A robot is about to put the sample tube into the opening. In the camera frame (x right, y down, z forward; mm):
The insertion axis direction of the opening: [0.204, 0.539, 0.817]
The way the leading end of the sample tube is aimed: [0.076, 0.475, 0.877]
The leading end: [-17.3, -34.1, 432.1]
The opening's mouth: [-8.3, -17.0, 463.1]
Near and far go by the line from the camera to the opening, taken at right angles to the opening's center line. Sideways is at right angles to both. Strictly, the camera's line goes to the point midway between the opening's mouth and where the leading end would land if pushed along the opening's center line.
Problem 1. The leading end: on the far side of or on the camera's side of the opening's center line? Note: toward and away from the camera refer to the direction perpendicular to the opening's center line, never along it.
Camera's side
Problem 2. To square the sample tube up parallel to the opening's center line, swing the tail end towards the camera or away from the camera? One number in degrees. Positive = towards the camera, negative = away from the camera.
-7
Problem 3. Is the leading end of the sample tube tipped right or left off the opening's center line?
Left
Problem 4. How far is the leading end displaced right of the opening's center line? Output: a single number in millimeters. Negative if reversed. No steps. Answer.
-2.3
